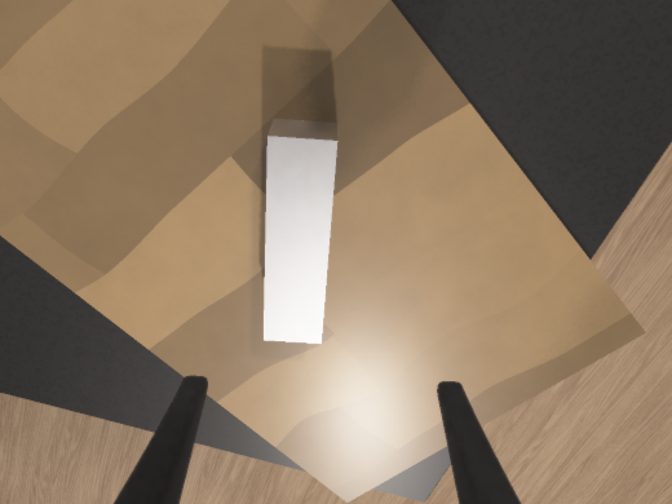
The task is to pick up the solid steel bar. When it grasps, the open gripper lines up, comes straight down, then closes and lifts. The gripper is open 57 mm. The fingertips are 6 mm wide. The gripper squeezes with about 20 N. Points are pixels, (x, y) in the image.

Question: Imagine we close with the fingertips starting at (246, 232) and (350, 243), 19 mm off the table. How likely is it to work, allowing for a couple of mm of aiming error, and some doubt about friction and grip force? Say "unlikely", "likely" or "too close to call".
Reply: likely
